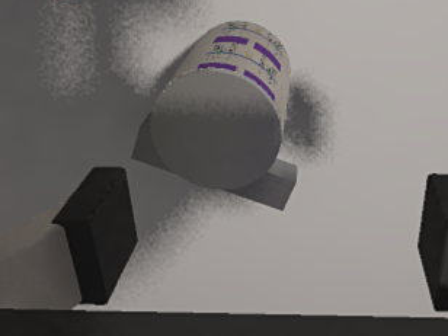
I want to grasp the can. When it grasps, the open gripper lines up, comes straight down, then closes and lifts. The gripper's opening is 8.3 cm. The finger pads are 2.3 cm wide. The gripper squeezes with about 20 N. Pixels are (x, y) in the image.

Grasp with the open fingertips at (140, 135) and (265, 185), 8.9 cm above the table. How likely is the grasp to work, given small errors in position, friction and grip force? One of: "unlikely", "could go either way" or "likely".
could go either way
